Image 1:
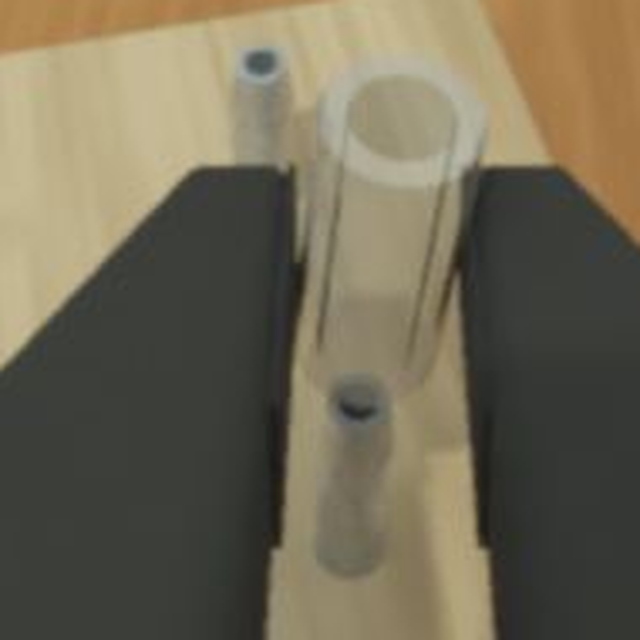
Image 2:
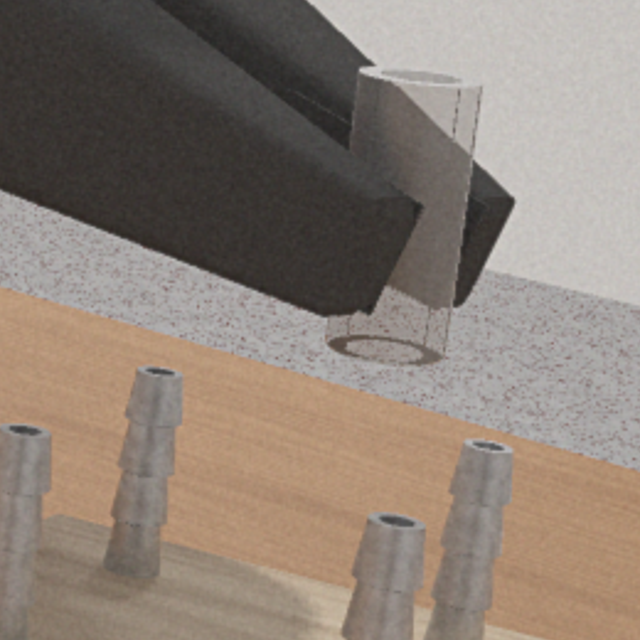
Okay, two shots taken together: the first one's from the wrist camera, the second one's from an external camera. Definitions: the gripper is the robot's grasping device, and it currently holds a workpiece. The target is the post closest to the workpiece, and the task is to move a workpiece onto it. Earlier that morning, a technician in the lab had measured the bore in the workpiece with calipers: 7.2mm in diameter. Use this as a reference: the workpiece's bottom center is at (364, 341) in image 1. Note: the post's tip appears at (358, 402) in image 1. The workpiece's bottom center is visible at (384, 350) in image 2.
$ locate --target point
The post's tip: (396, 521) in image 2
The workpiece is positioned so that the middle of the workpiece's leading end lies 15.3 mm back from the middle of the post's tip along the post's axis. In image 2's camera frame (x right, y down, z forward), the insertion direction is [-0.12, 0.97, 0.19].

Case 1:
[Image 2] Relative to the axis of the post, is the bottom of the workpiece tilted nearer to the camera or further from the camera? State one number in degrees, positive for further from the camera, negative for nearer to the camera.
3.2

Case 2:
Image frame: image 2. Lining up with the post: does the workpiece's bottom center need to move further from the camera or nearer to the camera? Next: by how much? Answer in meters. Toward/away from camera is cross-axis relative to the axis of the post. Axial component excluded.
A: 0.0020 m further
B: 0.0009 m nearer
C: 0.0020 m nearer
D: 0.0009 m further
C

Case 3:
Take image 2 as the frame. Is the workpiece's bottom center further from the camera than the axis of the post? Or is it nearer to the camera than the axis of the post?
Further

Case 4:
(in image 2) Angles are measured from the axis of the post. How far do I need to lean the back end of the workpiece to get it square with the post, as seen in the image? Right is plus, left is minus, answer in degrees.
1.8°

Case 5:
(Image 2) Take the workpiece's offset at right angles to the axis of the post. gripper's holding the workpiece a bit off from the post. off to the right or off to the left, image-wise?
to the left

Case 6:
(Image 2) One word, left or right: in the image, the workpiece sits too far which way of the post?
left
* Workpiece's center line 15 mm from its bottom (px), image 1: (385, 218)
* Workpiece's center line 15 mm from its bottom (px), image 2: (405, 192)
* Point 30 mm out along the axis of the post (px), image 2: (450, 204)
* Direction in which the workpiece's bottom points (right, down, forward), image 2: [-0.08, 0.97, 0.24]
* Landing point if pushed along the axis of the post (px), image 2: (358, 508)
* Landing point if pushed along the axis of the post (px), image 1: (357, 449)
